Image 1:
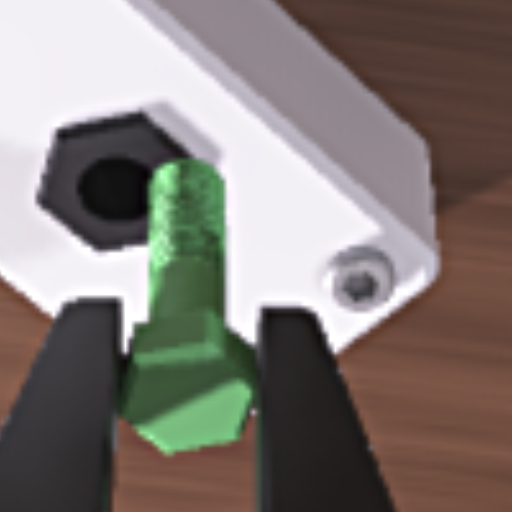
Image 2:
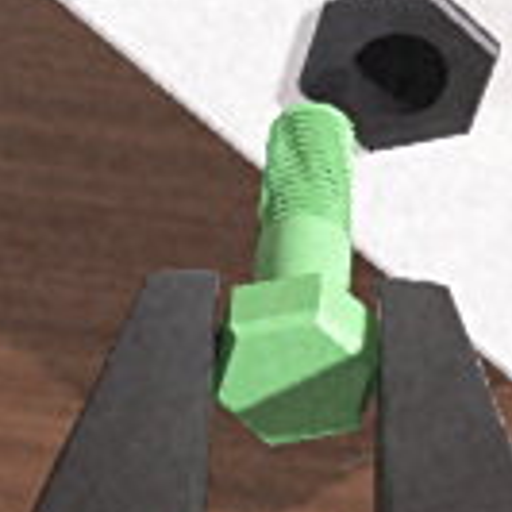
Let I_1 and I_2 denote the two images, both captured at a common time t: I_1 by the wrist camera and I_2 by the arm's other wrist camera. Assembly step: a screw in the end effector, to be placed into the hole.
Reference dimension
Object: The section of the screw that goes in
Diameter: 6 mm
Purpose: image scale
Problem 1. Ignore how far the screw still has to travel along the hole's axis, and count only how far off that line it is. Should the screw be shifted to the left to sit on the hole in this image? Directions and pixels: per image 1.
Yes

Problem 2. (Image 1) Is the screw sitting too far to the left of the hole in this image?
No

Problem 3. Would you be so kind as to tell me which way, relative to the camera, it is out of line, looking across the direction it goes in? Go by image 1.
Toward the camera

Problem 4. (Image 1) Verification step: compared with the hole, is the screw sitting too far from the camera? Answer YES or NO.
NO

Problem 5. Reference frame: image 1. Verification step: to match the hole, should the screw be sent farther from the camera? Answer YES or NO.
YES
